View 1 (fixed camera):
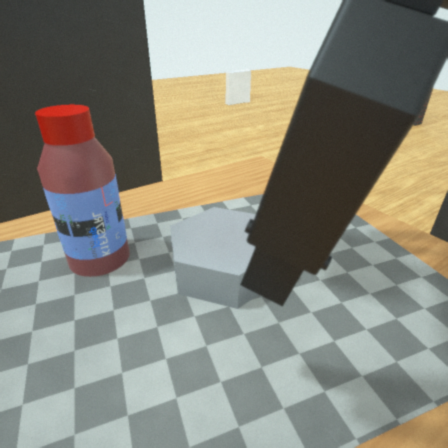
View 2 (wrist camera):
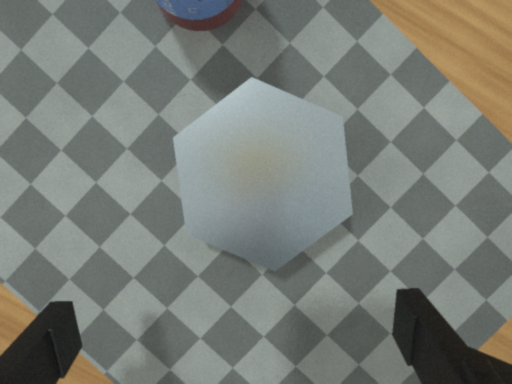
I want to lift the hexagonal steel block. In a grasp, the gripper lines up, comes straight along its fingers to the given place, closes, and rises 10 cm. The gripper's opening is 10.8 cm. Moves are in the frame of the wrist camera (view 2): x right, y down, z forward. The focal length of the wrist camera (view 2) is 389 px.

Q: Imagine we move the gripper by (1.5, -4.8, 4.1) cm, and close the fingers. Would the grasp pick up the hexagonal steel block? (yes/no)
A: yes

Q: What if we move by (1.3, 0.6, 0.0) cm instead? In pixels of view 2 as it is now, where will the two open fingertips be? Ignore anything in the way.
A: (116, 342) and (432, 330)

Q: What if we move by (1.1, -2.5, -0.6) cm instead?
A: (102, 255) and (433, 242)

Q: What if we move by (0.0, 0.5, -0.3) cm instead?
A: (73, 342) and (397, 331)
